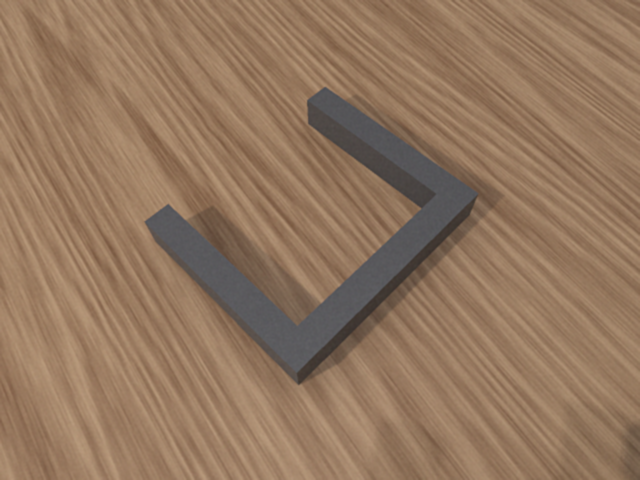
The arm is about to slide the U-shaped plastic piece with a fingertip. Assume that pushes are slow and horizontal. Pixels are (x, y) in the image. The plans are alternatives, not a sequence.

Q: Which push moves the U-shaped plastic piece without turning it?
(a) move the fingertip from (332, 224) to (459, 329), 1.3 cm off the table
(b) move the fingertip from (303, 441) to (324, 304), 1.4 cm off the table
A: (a)
